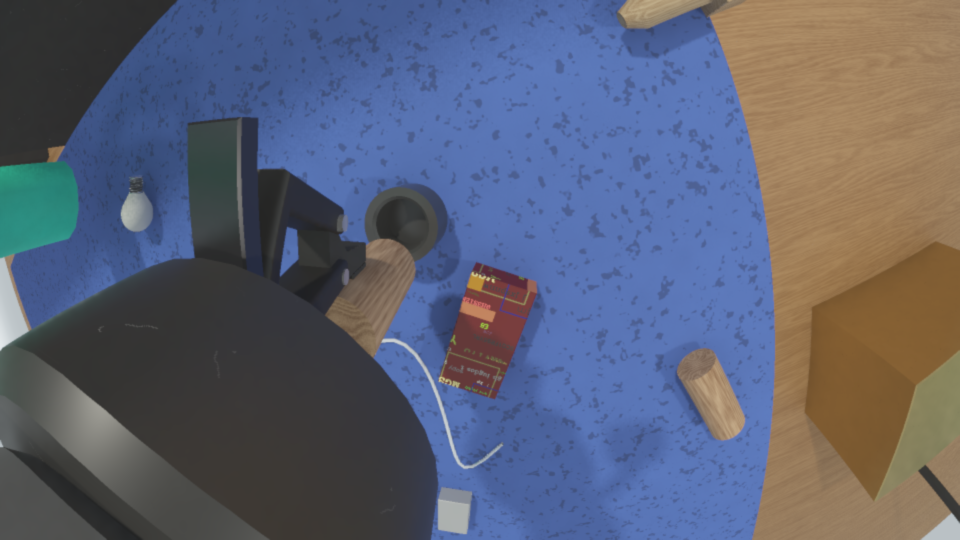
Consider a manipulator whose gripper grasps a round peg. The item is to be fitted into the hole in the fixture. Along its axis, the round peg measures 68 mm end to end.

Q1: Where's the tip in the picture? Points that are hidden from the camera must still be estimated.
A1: [385, 268]
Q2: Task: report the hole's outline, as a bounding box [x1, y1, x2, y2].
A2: [375, 199, 425, 252]
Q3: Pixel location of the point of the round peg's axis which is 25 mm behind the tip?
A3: [370, 287]
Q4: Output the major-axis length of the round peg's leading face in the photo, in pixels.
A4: 60
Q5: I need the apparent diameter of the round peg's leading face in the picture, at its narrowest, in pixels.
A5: 55
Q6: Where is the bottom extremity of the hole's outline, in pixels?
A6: [401, 252]
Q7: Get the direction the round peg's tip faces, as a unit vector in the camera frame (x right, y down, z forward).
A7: [0.02, -0.31, 0.95]
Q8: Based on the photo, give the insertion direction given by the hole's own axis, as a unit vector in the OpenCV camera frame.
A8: [0.13, -0.29, 0.95]
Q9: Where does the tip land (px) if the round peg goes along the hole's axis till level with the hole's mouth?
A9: [407, 250]
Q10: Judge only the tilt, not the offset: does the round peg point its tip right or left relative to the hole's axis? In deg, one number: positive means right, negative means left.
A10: -6
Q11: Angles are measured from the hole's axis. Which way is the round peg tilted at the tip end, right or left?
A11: Left
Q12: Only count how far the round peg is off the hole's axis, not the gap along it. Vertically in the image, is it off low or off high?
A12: Low
